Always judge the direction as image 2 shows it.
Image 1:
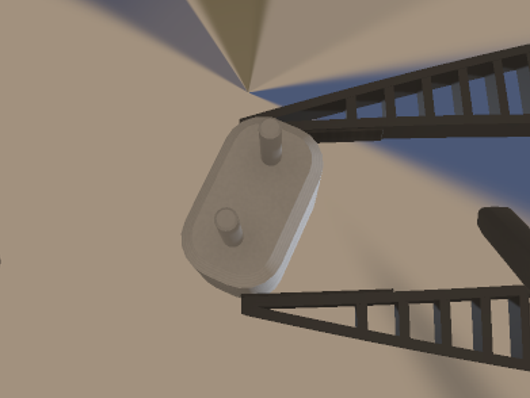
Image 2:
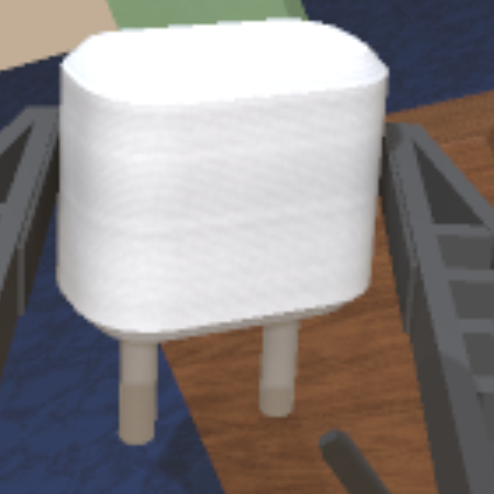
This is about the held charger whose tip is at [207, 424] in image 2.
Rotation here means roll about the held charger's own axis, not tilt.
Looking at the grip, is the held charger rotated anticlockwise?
yes
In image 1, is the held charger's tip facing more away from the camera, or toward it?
toward
